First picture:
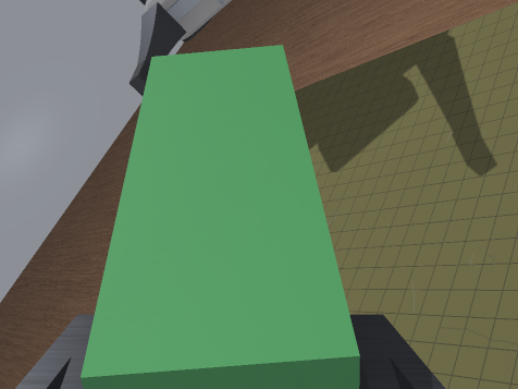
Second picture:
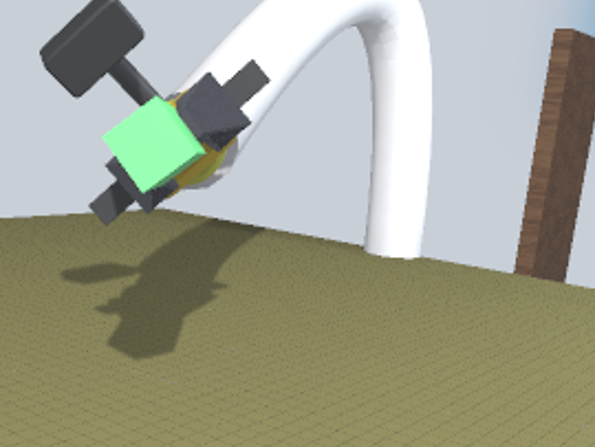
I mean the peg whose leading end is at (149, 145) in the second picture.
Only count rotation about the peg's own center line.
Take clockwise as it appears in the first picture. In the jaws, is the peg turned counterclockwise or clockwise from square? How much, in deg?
5.1° counterclockwise
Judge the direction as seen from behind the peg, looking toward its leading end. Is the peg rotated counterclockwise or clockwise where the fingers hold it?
counterclockwise
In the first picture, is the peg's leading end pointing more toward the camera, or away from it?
away
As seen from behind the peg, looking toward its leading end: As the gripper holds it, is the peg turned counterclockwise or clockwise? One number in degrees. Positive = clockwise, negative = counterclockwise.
-5.1
